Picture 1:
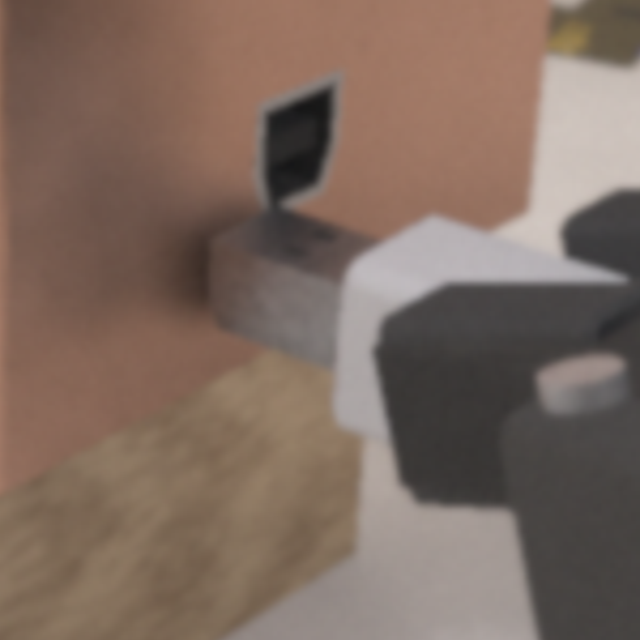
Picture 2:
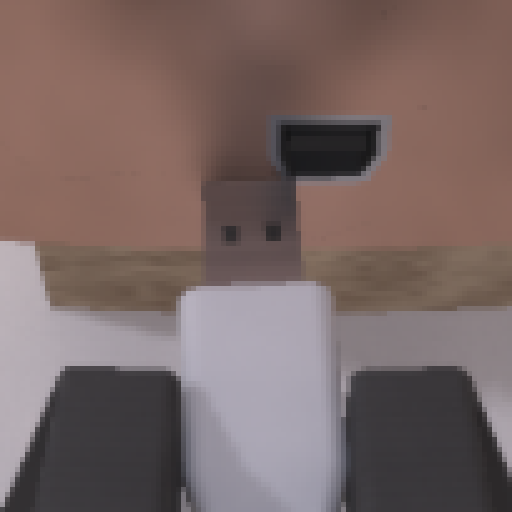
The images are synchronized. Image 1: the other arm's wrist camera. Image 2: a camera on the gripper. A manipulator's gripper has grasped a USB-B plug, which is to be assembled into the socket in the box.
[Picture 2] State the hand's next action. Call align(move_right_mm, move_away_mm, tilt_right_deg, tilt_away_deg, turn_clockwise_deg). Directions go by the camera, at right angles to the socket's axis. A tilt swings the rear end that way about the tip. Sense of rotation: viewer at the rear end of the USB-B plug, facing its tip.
align(6.8, -7.1, -3, -1, 0)
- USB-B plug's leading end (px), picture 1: (238, 267)
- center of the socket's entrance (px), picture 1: (297, 146)
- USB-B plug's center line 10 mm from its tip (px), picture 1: (357, 309)
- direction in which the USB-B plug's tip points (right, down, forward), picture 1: [-0.82, -0.29, 0.49]
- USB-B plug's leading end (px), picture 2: (248, 202)
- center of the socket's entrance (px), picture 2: (328, 150)
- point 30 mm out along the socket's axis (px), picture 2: (340, 478)
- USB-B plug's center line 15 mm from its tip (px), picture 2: (257, 350)
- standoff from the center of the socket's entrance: 0.4 mm
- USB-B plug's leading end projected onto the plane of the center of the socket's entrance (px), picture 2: (248, 198)
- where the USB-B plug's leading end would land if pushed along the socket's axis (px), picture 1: (234, 266)
